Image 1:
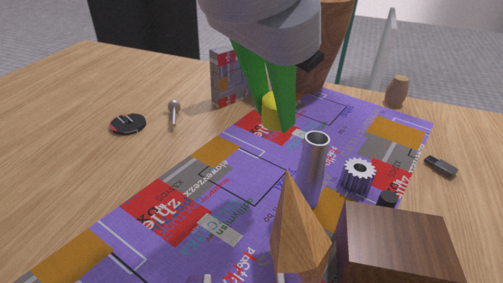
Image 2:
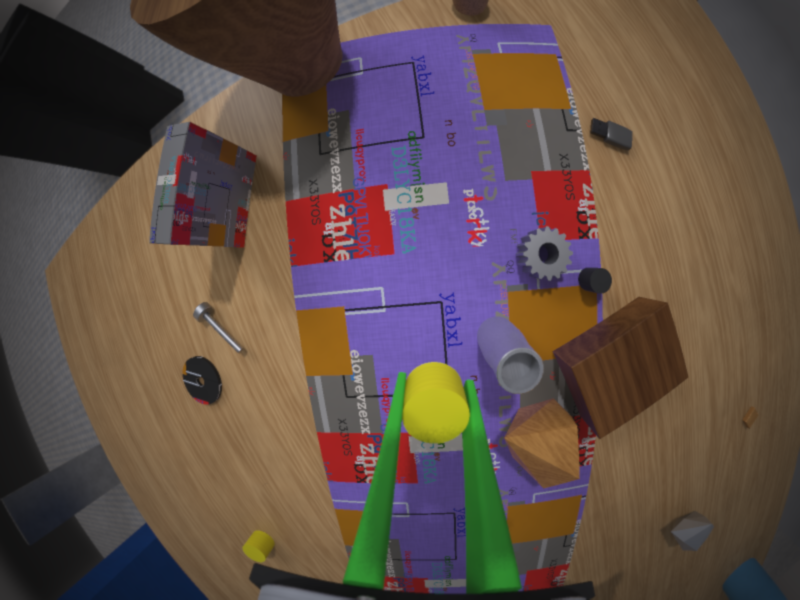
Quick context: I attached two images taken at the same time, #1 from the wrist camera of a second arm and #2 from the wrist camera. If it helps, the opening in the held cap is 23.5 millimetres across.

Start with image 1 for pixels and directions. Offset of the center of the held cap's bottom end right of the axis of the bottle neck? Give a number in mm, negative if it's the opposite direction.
-38.6

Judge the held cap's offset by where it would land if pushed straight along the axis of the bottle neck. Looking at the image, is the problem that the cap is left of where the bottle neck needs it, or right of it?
It's left of it.

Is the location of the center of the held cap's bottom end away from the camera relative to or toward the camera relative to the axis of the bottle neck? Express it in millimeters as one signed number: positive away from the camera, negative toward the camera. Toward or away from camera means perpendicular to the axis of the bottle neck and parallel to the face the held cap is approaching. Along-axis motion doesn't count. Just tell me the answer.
13.3

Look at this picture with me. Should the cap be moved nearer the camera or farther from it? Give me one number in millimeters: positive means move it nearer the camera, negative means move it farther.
+13.3 mm

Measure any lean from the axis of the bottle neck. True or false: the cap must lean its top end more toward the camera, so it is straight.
False

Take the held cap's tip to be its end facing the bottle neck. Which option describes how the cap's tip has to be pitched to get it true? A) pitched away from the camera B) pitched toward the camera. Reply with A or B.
B
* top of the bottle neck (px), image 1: (317, 137)
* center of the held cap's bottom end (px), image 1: (275, 121)
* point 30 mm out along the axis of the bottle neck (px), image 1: (323, 108)
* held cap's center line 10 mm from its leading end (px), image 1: (276, 113)
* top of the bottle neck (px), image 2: (520, 371)
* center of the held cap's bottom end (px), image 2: (433, 388)
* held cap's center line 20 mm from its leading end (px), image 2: (435, 411)
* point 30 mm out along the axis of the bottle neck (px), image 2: (536, 396)
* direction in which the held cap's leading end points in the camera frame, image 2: [0.05, -0.23, 0.97]
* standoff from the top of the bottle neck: 2.0 mm
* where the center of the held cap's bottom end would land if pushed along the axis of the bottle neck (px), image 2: (433, 386)
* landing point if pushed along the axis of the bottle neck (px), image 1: (275, 123)
